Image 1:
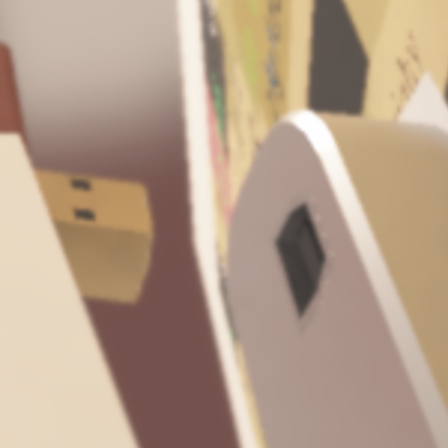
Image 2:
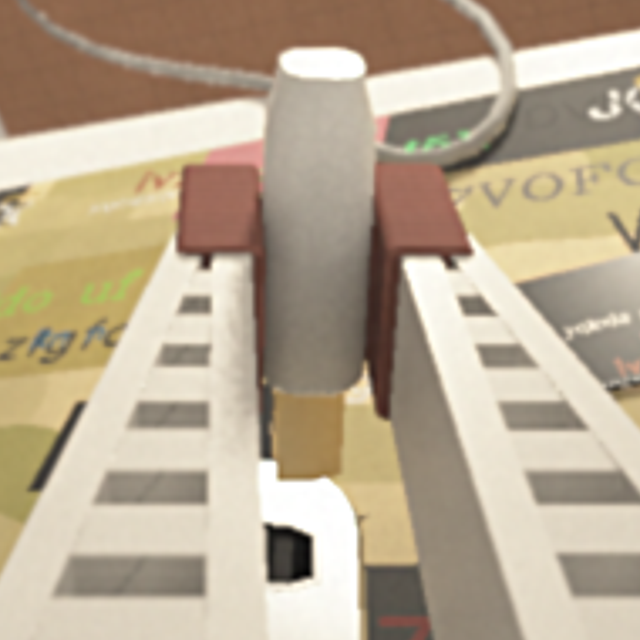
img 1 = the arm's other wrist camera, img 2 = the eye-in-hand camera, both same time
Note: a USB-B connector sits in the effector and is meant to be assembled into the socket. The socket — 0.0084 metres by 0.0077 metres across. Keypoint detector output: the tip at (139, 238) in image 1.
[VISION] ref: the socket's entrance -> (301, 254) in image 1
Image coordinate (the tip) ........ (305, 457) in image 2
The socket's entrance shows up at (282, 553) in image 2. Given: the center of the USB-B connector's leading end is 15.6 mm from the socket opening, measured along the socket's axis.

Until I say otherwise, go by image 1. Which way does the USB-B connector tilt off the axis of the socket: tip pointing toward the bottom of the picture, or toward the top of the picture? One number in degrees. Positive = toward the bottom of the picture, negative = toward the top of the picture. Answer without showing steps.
2

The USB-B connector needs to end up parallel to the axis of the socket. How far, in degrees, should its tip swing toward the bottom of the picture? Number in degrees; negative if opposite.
-2

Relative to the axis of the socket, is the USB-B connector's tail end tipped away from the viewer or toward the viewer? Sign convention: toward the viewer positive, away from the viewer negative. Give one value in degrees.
-2

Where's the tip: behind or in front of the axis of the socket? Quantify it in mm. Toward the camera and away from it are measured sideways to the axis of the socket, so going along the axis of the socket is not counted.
2.7 mm in front

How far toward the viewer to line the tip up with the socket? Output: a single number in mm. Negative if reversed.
-2.7
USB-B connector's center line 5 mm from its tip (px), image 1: (82, 230)
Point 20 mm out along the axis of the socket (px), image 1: (82, 234)
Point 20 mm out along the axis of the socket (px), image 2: (287, 413)
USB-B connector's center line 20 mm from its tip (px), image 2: (312, 298)
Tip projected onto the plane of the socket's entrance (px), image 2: (301, 566)
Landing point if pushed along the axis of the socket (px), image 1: (315, 254)

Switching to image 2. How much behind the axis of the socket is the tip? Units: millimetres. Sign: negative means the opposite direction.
-1.5

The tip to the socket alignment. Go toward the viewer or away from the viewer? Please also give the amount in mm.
1.5 mm away
